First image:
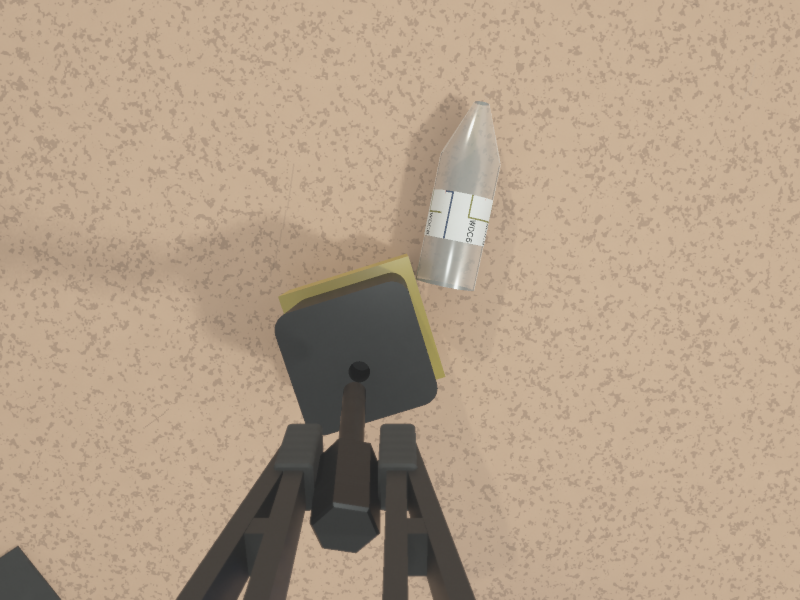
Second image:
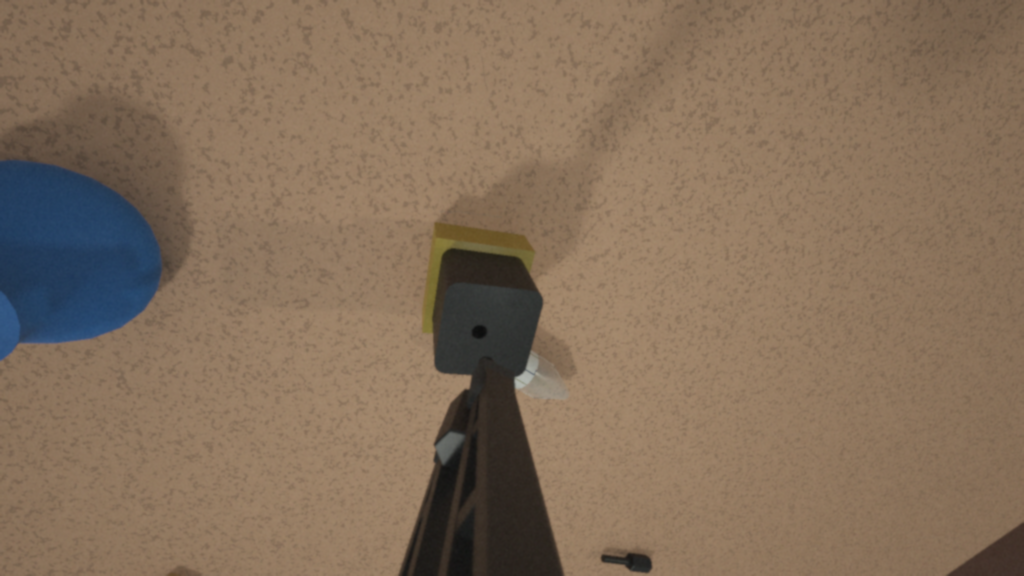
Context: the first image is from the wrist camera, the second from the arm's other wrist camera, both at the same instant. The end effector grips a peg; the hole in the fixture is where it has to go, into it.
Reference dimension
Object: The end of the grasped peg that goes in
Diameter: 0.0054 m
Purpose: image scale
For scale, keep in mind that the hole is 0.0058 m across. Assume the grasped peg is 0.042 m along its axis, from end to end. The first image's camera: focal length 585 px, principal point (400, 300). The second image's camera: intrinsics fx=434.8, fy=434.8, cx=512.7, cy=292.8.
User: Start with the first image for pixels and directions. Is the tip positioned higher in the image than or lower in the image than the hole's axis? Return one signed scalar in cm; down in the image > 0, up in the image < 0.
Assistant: 0.0

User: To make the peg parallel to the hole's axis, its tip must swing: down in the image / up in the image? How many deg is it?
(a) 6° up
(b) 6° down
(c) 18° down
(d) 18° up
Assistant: c
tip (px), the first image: (354, 391)
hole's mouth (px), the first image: (359, 371)
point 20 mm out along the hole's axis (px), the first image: (354, 392)
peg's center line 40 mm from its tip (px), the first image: (345, 520)
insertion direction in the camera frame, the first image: [-0.02, -0.12, 0.99]
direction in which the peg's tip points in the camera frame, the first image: [-0.03, -0.42, 0.91]
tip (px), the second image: (486, 363)
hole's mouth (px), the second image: (479, 332)
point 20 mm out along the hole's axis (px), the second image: (486, 364)
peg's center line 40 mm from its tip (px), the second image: (461, 445)
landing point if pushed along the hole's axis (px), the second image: (479, 331)
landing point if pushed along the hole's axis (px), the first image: (359, 371)
